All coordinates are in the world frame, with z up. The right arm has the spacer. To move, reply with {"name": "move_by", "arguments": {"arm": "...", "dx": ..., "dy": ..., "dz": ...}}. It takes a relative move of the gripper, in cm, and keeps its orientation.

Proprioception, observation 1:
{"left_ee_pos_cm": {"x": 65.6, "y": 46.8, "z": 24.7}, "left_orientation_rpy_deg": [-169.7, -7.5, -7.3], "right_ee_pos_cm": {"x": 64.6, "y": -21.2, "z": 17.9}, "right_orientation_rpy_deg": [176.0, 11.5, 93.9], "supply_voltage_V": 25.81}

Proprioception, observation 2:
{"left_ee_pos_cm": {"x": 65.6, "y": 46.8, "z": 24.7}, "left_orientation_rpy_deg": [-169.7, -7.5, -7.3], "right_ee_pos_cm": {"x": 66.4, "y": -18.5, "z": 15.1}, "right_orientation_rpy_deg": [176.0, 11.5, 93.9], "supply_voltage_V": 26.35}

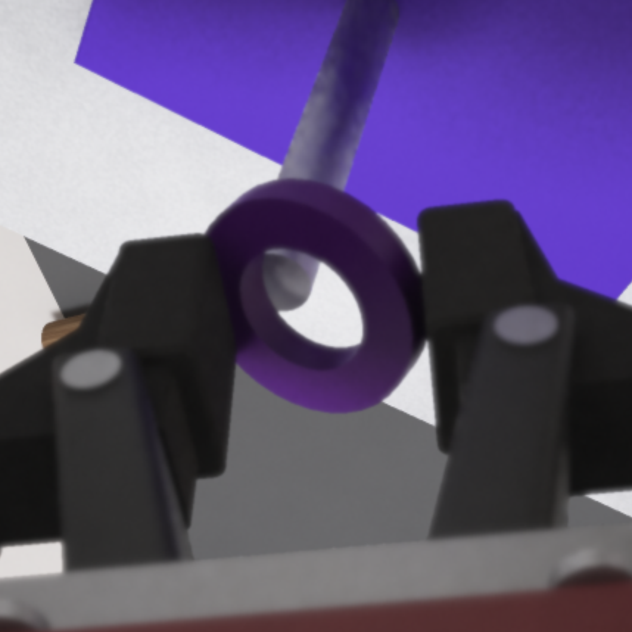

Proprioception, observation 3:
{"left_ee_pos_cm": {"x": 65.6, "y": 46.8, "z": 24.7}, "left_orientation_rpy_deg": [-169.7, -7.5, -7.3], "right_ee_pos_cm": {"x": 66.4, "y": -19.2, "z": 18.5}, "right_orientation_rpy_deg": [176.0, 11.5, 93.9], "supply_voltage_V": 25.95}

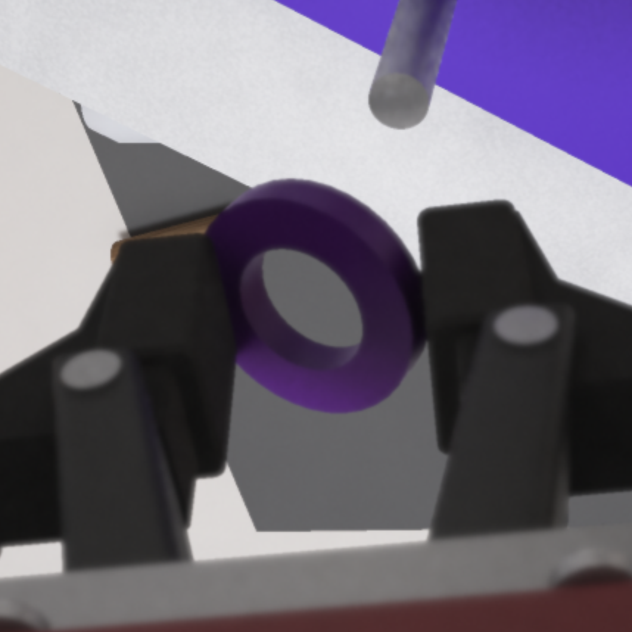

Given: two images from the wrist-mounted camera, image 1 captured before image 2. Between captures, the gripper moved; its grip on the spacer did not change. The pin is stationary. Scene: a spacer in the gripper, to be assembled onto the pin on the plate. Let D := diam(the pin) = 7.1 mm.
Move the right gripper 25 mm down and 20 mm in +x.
{"name": "move_by", "arguments": {"arm": "right", "dx": 2.0, "dy": 0.0, "dz": -2.5}}
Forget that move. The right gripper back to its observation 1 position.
{"name": "move_by", "arguments": {"arm": "right", "dx": -1.8, "dy": -2.0, "dz": -0.6}}
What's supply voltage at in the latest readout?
25.95 V
